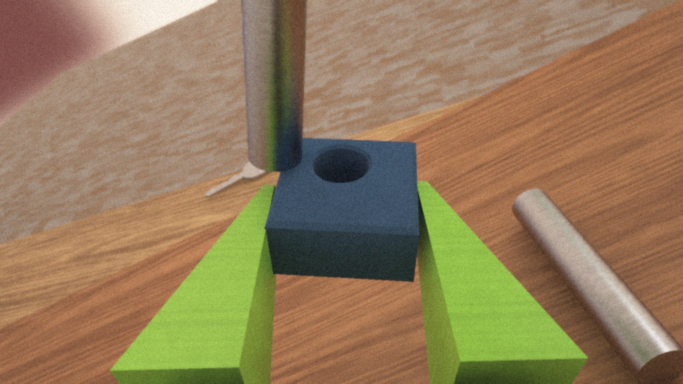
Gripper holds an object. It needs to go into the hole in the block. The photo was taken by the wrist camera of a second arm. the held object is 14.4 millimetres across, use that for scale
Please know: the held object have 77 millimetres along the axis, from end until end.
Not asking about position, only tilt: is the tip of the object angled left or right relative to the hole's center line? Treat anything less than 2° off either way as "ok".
Left
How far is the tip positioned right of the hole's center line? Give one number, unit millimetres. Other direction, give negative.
-17.4
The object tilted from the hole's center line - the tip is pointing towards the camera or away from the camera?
Towards
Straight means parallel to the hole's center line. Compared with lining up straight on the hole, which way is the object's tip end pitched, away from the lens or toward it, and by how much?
Toward the lens, 2°
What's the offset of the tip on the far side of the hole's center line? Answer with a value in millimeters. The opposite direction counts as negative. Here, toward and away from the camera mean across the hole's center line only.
3.8
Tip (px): (275, 156)
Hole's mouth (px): (340, 162)
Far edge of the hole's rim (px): (338, 146)
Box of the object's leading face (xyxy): [248, 141, 302, 171]
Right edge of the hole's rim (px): (369, 160)
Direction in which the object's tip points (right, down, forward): [-0.08, 0.78, 0.62]
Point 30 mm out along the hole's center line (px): (338, 59)
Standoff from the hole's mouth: 0.8 mm
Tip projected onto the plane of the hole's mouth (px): (275, 158)
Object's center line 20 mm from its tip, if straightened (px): (267, 90)
